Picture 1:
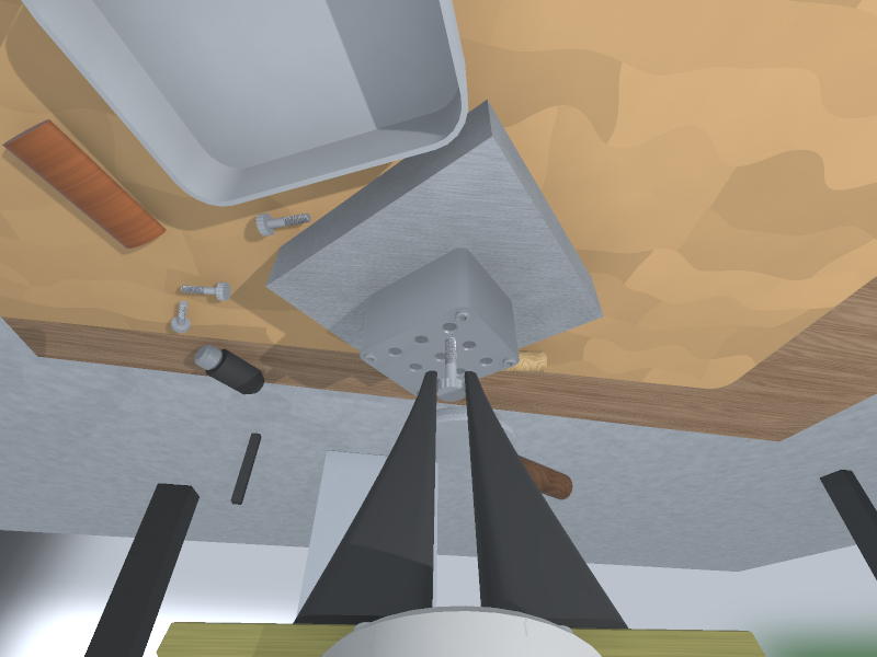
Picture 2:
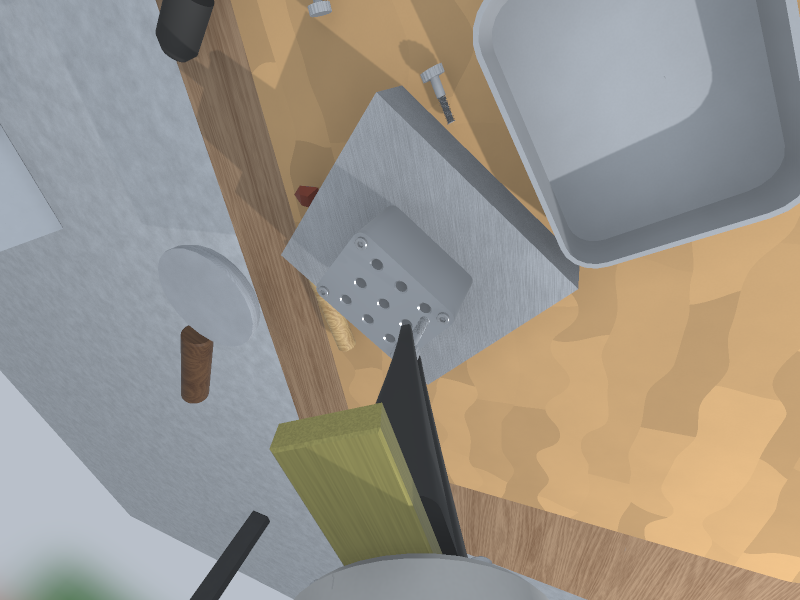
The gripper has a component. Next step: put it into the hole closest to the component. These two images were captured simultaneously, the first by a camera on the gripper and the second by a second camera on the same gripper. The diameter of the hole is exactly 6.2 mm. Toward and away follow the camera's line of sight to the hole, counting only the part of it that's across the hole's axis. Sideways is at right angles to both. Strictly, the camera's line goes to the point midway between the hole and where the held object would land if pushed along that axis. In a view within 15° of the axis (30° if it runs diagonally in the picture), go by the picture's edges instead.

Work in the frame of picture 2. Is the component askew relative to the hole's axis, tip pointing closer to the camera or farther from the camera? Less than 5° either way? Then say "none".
none
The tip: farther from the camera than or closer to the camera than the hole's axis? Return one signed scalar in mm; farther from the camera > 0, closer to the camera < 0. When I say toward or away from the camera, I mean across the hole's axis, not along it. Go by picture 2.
-2.3
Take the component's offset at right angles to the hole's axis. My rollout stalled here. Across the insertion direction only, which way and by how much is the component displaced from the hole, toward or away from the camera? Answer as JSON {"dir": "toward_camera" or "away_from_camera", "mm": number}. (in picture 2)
{"dir": "toward_camera", "mm": 2.3}
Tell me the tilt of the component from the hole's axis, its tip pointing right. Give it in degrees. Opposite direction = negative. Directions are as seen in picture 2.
0
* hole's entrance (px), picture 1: (449, 328)
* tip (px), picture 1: (450, 340)
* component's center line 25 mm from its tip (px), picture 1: (451, 388)
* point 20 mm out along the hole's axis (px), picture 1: (450, 363)
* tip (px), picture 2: (424, 320)
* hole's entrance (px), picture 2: (424, 309)
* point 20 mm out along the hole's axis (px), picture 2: (410, 331)
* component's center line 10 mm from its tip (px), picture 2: (417, 332)
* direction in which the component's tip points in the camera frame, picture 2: [0.38, -0.54, 0.75]
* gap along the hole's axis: 10.1 mm
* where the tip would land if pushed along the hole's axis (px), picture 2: (431, 309)
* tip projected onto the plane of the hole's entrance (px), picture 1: (450, 322)
